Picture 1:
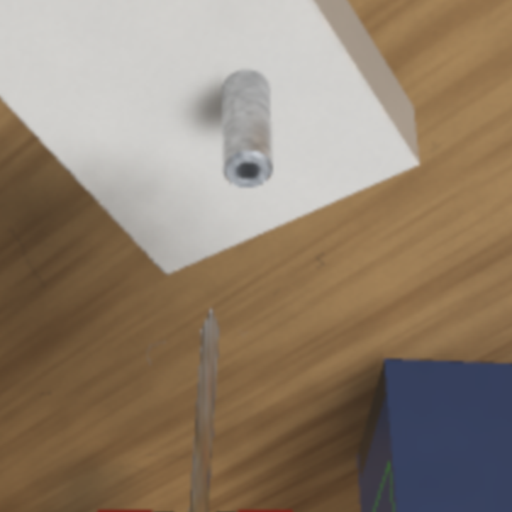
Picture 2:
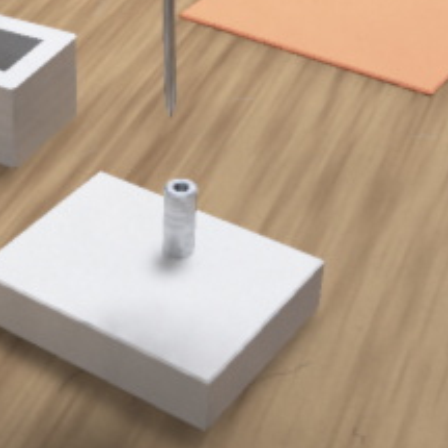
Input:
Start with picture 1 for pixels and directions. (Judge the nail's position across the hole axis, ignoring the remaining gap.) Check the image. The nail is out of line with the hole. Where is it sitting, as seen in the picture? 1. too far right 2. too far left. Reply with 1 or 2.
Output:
2
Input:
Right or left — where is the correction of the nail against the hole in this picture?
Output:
Right
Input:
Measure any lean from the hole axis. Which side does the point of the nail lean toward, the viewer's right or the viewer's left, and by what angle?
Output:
The viewer's right, 3°
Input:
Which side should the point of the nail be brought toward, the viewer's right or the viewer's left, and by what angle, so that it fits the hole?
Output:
The viewer's left, 3°
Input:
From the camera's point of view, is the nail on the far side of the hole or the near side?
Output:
The far side
